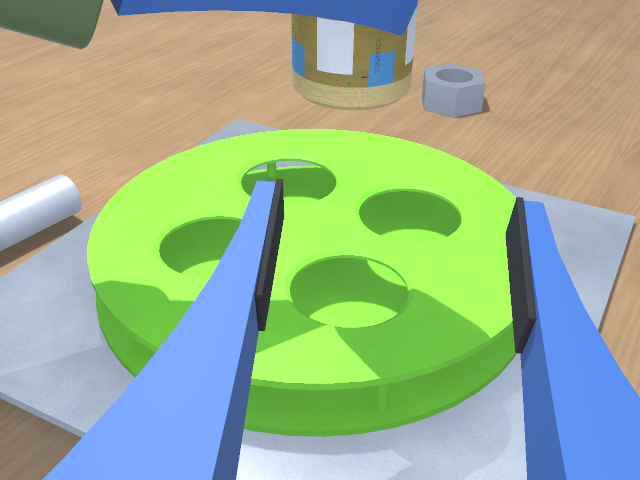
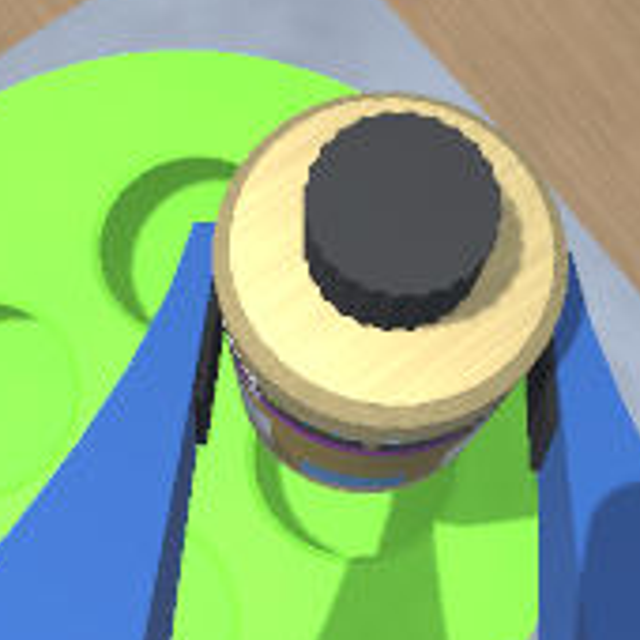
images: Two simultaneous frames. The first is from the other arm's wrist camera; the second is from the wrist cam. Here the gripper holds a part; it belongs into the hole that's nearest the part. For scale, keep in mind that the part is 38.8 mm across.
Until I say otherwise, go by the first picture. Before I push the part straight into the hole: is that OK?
Yes. It's lined up and straight, so slide it straight in.
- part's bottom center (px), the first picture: (351, 88)
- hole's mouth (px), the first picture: (349, 285)
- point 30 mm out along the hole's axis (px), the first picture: (351, 220)
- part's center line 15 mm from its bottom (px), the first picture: (352, 44)
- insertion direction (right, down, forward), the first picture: [-0.01, 0.83, 0.56]
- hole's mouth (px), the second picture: (356, 453)
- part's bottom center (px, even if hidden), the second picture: (364, 370)
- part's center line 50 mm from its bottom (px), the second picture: (389, 262)
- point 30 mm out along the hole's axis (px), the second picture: (363, 428)
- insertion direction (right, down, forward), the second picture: [0.03, 0.29, 0.96]
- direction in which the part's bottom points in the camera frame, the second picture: [0.03, 0.29, 0.96]
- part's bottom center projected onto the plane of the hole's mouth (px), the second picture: (343, 456)
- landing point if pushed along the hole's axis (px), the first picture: (344, 282)

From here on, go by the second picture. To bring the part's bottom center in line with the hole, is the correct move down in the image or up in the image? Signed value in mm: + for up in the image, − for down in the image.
0.7
